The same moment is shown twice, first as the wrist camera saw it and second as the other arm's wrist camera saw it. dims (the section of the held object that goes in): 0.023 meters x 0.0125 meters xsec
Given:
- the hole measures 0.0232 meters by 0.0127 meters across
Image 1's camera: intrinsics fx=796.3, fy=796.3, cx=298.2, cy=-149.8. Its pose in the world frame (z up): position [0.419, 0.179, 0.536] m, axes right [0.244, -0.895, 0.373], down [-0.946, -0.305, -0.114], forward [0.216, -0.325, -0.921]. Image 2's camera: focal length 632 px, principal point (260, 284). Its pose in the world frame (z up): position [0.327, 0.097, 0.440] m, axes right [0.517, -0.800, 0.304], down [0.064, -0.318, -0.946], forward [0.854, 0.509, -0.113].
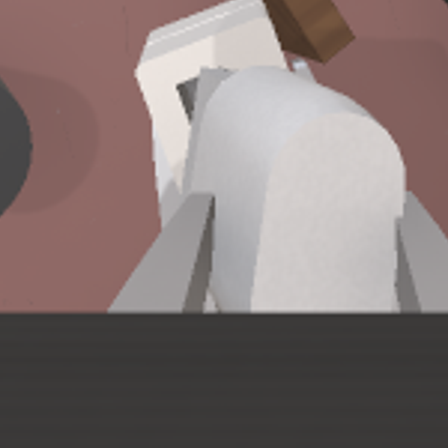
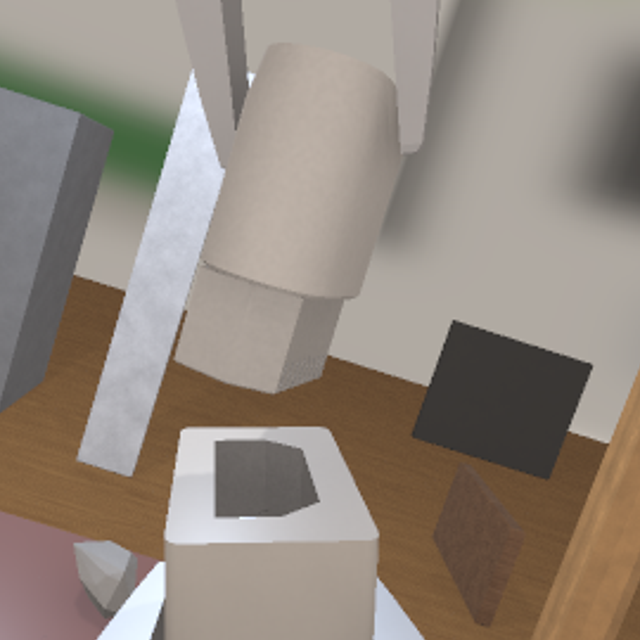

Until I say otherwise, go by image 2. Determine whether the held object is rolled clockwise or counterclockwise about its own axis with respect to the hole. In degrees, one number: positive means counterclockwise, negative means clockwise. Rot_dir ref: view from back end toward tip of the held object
-30
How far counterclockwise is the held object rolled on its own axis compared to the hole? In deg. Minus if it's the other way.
-30
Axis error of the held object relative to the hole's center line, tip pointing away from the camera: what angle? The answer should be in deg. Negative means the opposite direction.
-1
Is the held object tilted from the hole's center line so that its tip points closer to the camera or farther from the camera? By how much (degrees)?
1 degree closer
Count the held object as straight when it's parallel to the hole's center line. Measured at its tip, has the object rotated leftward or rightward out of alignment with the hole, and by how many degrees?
Leftward, 15°
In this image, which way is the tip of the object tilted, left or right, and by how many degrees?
Left, 15 degrees
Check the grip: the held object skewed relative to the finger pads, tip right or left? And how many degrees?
21 degrees left
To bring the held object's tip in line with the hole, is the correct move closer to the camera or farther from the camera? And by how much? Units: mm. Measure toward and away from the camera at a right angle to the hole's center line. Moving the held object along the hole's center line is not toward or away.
2.8 mm closer
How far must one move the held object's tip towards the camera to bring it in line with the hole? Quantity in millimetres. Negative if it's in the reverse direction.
2.8
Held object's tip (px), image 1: (228, 150)
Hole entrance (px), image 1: (236, 136)
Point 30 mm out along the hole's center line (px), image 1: (244, 216)
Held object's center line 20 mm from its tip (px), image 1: (271, 191)
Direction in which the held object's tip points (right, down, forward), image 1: [-0.35, 0.10, 0.93]
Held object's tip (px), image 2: (257, 369)
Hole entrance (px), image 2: (262, 473)
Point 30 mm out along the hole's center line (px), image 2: (267, 247)
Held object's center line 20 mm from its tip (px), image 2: (300, 225)
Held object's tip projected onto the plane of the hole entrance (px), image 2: (256, 464)
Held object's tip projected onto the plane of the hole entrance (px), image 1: (226, 121)
